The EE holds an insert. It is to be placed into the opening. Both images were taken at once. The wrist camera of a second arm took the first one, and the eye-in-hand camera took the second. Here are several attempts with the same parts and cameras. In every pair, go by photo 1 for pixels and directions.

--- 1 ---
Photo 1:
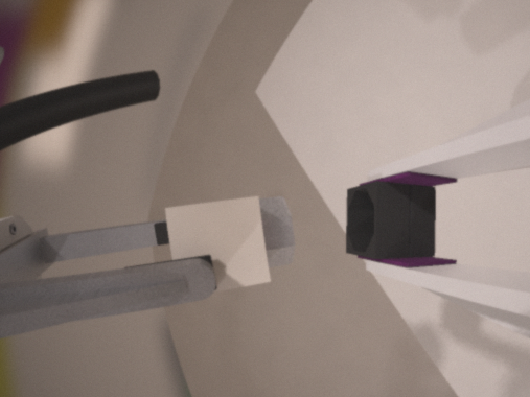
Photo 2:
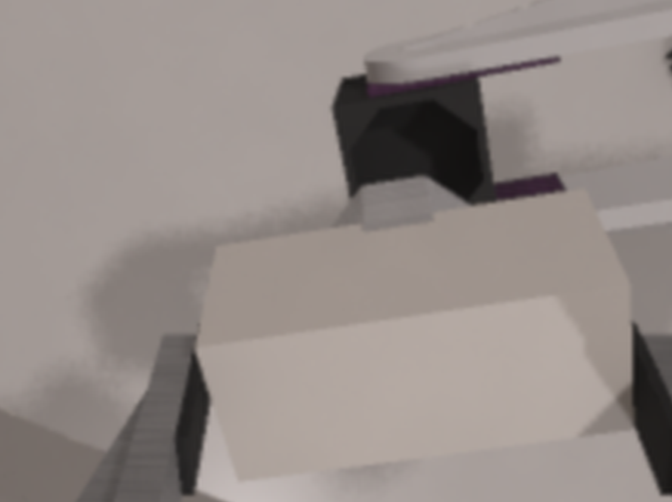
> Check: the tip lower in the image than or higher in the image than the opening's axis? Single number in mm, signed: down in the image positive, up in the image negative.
4
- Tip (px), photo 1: (285, 229)

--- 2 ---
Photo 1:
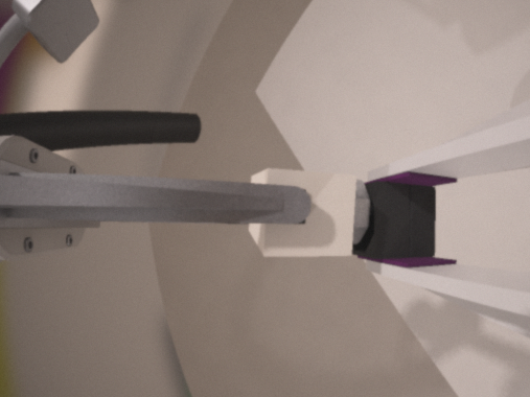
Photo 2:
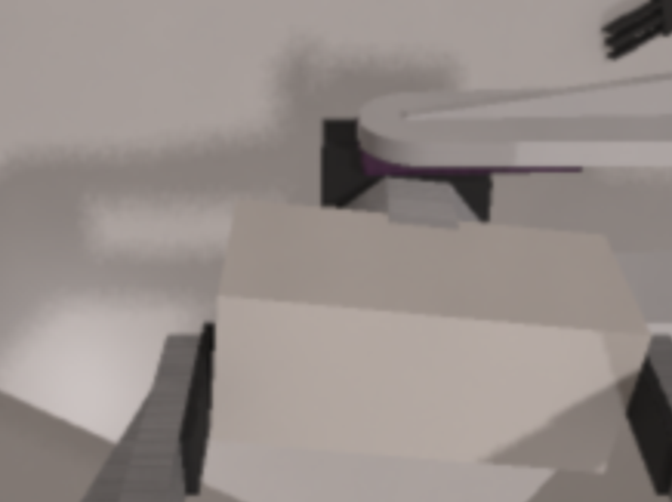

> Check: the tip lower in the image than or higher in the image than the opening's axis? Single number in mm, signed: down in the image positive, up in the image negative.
-4
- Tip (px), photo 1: (356, 211)

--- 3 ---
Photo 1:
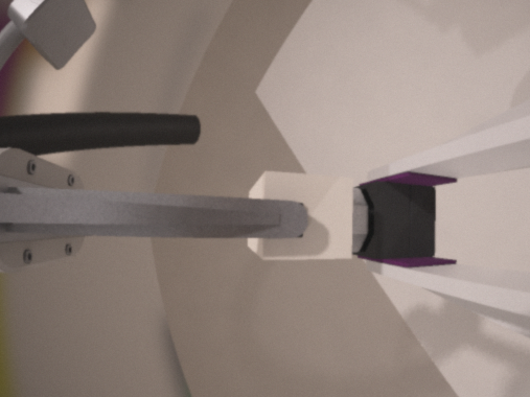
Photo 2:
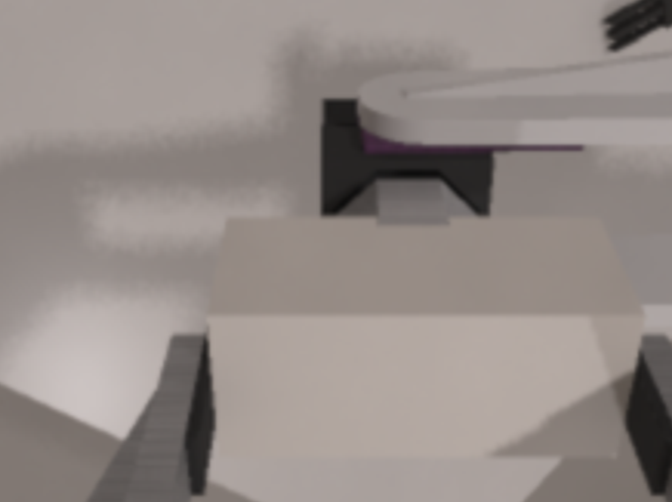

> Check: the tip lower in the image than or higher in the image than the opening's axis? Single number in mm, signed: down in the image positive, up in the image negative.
0
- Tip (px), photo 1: (354, 220)

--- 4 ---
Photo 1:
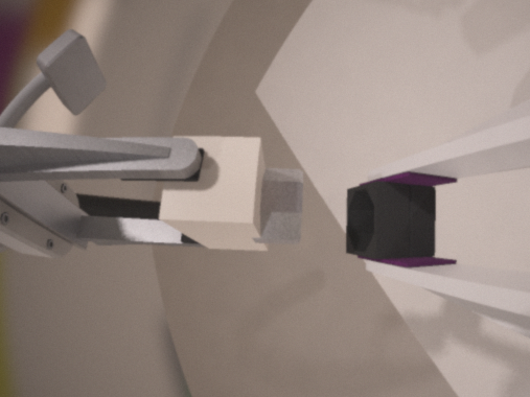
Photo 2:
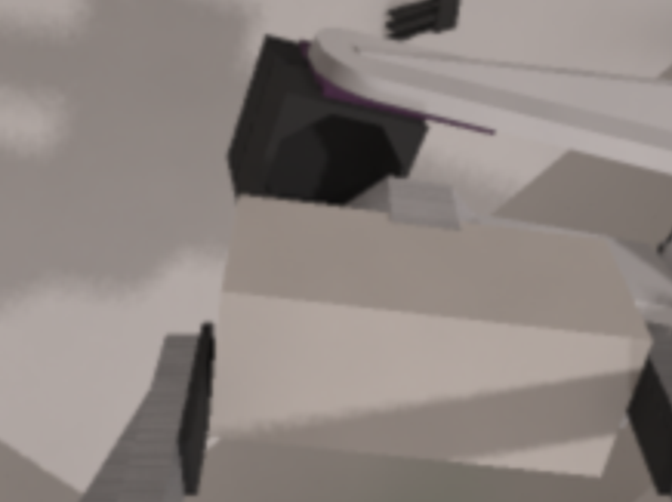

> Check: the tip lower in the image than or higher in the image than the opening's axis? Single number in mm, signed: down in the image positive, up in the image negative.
-4
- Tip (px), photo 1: (301, 207)

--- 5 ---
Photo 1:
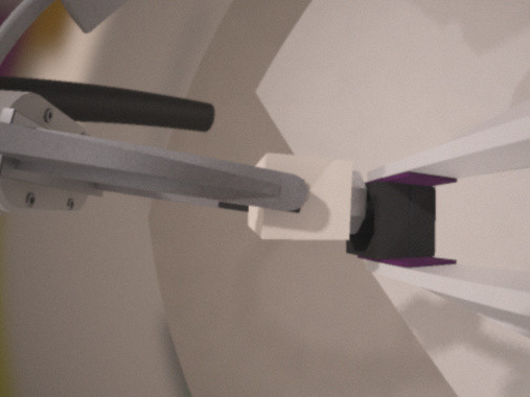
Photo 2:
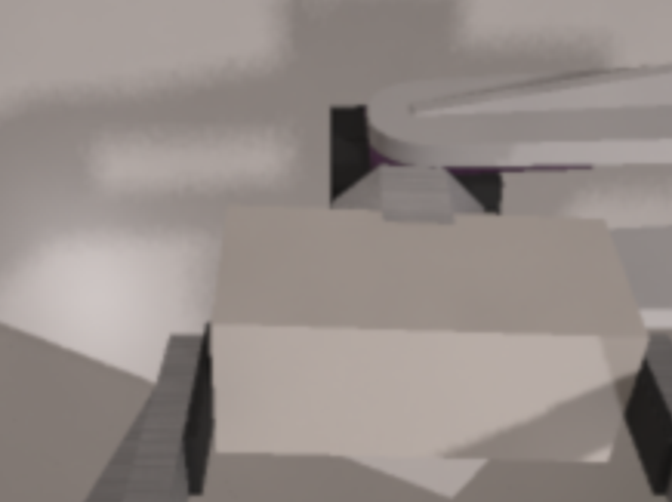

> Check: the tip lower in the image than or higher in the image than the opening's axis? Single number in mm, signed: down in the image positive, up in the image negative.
-7
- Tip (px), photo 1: (353, 202)

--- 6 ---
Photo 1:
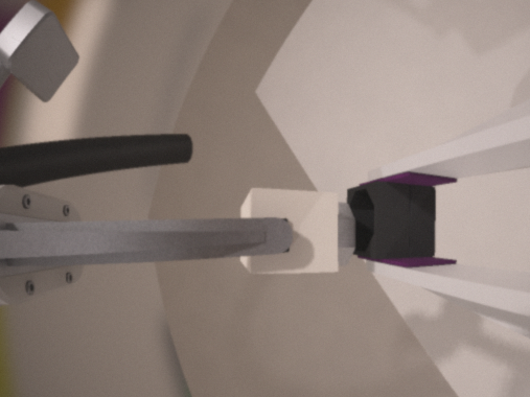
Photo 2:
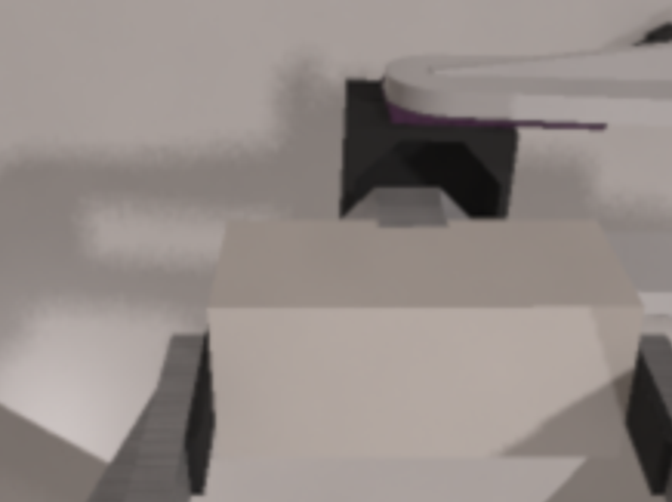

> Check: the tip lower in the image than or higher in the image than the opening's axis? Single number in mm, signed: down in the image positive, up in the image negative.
6
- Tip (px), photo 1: (343, 234)
